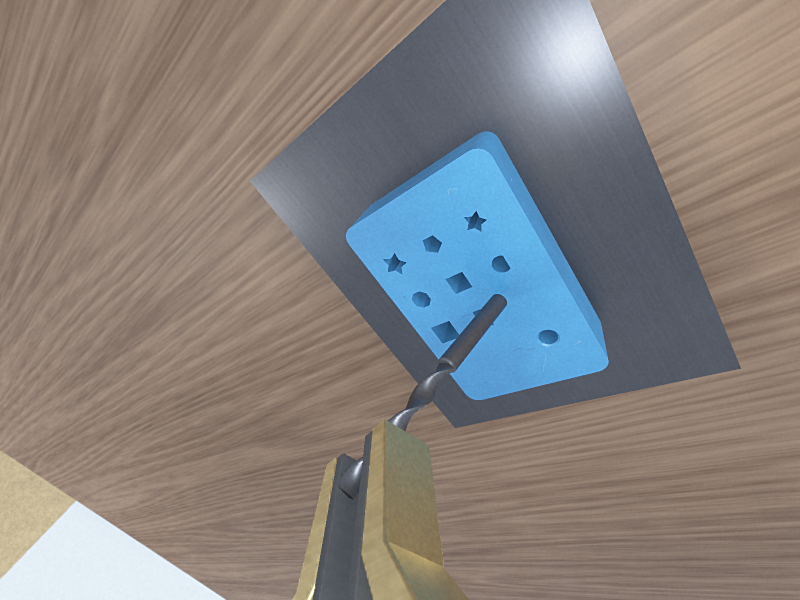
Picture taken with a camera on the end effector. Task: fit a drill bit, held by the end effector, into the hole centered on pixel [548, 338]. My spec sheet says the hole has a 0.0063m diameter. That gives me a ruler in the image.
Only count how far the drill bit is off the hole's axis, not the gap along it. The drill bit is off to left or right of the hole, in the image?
Left

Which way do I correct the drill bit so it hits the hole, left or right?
right

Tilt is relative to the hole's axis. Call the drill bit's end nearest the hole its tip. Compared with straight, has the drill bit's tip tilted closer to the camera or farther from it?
Closer to the camera.

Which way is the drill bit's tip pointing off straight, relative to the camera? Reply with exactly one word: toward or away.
toward

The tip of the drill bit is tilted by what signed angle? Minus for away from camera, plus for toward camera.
+3°

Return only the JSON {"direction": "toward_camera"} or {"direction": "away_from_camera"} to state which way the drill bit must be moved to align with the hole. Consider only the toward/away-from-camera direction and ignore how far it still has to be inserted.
{"direction": "away_from_camera"}

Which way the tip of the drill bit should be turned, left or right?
It should be turned to the left.

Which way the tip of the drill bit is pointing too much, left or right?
It points too much to the right.

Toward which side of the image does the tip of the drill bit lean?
Right
